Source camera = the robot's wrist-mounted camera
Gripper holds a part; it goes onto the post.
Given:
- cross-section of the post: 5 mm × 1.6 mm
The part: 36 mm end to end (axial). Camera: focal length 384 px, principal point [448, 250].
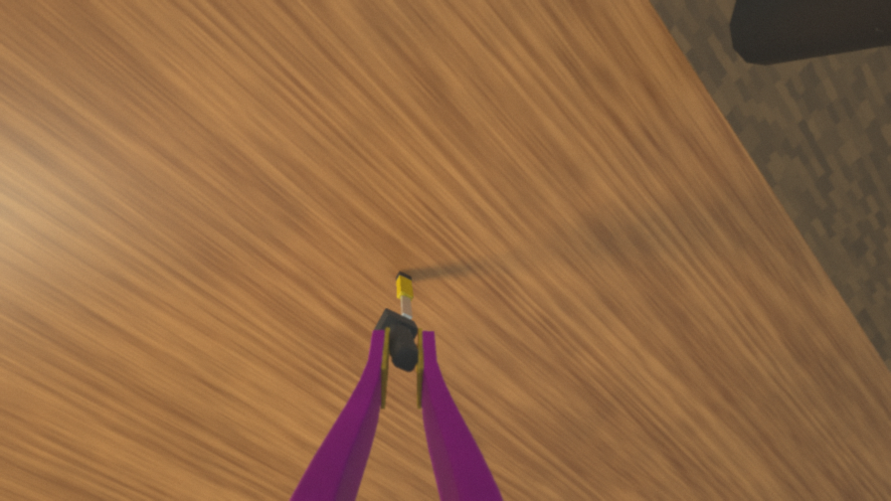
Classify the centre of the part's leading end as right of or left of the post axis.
Left

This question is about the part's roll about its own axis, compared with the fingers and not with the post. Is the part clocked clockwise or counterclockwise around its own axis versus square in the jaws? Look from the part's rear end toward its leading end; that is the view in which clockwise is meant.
Clockwise

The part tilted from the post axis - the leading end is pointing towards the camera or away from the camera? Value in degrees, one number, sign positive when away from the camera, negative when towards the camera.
10

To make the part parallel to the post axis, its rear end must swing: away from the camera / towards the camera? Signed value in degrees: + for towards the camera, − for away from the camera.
-10

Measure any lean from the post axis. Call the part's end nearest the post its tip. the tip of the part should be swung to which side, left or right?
right

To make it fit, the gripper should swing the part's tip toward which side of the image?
Right

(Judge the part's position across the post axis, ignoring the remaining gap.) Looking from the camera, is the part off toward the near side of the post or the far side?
Near side

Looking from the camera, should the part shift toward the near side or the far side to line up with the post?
Far side
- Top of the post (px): [407, 316]
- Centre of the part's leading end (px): [394, 325]
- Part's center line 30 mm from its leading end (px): [404, 352]
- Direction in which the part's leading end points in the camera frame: [-0.24, -0.12, 0.96]
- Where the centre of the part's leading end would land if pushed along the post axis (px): [394, 305]
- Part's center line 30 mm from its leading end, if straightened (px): [395, 368]
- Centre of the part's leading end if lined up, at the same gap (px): [409, 338]
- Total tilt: 12 degrees
